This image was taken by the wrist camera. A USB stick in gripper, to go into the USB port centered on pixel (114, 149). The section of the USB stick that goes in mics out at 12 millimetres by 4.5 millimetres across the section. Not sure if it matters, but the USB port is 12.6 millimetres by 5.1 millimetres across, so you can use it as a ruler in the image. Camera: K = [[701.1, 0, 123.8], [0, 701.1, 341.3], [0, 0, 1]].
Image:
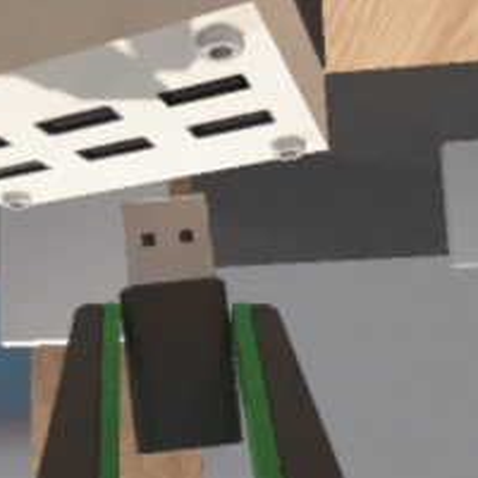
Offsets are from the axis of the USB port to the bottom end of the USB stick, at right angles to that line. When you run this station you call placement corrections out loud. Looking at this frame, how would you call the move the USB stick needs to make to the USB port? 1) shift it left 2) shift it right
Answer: 1
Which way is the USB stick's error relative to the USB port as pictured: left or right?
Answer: Right
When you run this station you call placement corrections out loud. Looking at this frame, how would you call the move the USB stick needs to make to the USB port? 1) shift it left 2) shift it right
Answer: 1
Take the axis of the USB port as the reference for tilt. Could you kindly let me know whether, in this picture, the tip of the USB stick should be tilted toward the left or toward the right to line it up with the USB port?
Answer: The tip should be tilted toward the right.
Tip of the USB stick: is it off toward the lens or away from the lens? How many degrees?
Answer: Toward the lens, 3°
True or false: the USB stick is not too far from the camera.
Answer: True
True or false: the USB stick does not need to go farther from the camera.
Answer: False
